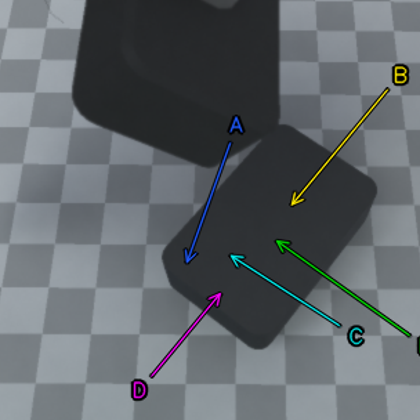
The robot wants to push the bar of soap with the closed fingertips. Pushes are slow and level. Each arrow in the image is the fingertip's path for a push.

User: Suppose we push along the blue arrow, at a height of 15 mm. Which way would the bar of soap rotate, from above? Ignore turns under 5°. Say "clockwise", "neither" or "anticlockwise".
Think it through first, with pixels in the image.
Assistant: The push goes from (230, 142) to (187, 261).
In the image, it goes mostly down.
The center of mass is at (271, 233).
The push's line passes left of the center of mass.
Pushing down, left of the center of mass, turns it counterclockwise.
Answer: anticlockwise
